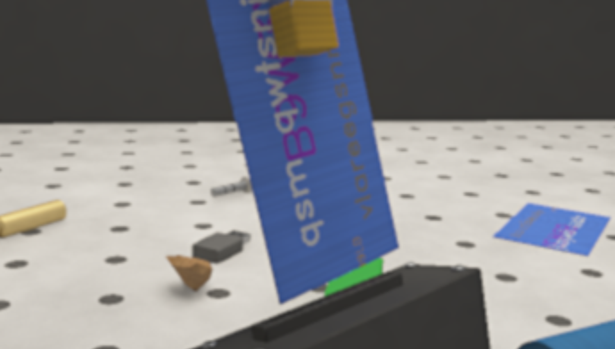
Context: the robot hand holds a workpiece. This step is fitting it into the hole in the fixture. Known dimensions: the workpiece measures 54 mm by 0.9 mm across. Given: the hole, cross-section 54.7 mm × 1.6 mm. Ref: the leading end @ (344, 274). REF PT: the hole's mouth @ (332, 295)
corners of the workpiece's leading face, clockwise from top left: (282, 303), (395, 249), (397, 249), (285, 303)
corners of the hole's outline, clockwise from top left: (264, 321), (386, 273), (390, 273), (267, 322)
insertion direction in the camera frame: [0.15, 0.98, 0.11]
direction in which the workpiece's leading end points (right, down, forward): [0.22, 0.97, 0.12]
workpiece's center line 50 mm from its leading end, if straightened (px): (321, 110)
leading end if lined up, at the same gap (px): (330, 279)
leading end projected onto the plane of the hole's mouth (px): (346, 290)

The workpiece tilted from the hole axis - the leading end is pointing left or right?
right

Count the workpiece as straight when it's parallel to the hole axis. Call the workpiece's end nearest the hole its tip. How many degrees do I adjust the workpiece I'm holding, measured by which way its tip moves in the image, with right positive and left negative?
-4°

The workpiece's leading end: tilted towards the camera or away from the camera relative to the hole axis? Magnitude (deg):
away, 1°

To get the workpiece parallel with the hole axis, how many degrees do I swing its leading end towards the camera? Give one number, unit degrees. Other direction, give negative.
1

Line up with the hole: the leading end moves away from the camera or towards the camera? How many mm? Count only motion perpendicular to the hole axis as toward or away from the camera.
towards, 4.3 mm

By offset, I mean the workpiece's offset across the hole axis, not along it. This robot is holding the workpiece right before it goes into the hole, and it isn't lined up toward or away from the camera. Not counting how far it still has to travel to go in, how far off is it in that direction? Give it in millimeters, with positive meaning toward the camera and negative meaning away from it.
-4.3 mm
